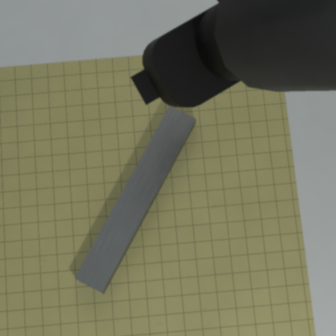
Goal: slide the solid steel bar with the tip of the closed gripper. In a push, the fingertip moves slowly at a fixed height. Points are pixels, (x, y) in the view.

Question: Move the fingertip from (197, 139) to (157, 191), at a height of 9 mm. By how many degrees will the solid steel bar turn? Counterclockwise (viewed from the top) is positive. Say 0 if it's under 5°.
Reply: 0
